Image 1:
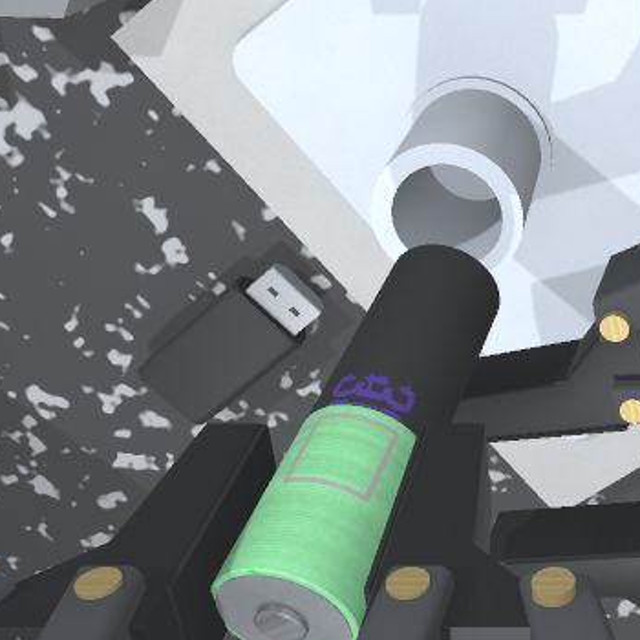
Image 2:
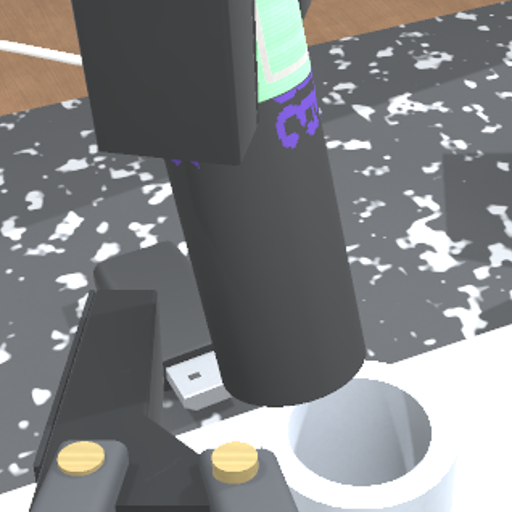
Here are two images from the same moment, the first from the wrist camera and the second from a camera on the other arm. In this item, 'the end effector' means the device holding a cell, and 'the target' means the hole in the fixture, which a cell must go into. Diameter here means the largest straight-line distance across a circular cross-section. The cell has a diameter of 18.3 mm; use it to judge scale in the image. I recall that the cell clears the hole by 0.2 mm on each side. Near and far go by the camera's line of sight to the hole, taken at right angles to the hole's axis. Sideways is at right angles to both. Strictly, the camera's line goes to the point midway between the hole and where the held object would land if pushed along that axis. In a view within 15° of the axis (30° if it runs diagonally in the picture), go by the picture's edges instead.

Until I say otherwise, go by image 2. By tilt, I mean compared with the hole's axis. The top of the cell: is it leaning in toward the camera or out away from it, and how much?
Out away from the camera, 11 degrees
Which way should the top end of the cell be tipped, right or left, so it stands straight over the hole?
It should be tipped right.
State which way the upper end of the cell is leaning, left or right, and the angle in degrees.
Left, 10 degrees
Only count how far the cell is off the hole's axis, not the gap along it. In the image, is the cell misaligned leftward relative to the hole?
Yes
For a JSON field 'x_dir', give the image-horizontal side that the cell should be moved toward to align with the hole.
right
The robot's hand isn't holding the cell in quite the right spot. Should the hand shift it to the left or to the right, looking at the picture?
It should shift it to the right.
